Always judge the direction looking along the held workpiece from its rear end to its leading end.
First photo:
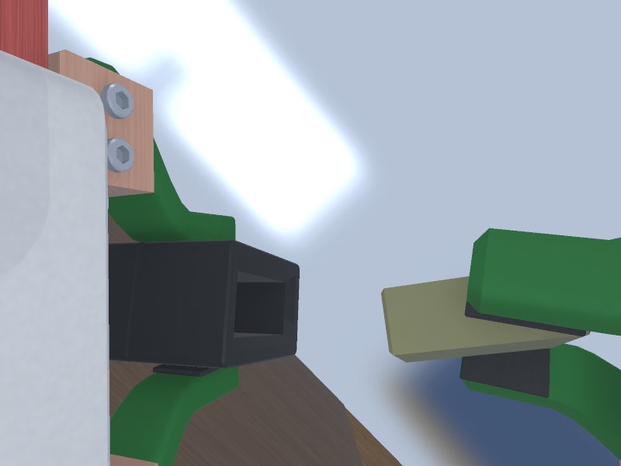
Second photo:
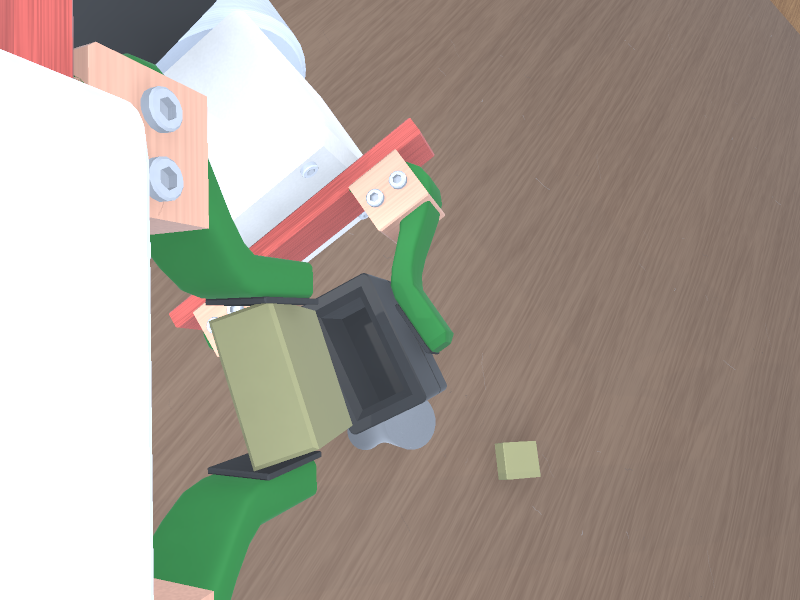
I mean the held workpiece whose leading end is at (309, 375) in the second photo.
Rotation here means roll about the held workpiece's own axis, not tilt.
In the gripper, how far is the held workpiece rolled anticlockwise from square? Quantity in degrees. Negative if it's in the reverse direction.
18
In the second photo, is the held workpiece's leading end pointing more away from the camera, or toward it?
away
